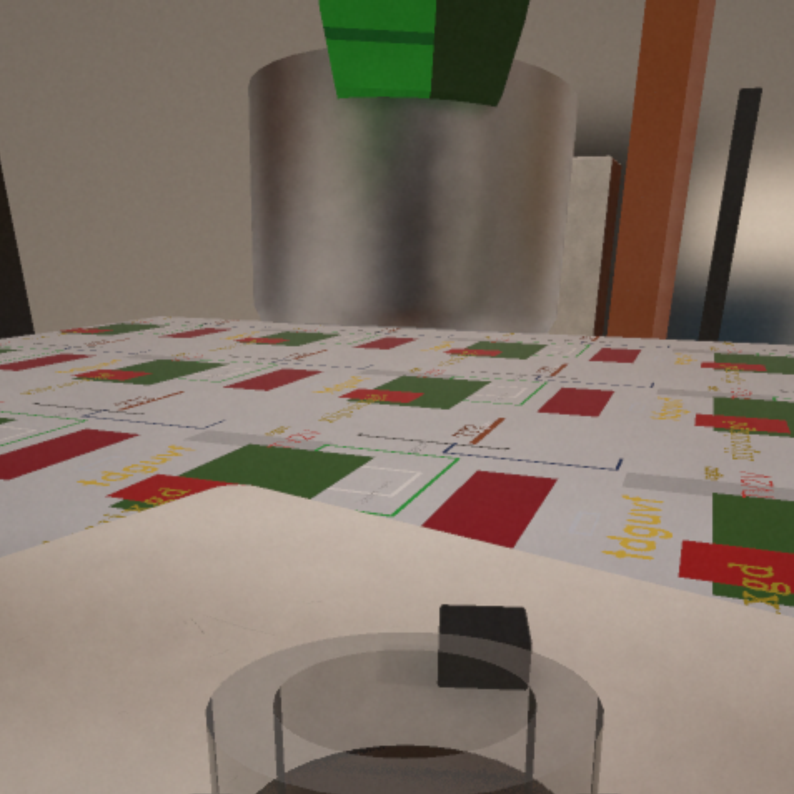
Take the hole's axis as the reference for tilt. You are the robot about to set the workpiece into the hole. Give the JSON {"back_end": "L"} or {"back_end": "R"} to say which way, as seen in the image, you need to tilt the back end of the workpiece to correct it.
{"back_end": "L"}
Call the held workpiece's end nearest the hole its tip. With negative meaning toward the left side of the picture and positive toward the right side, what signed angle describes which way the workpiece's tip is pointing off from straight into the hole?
-2.3°
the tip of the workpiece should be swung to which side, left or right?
right
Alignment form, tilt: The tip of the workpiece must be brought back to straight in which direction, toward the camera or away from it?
The tip must be brought back 3.2° toward the camera.
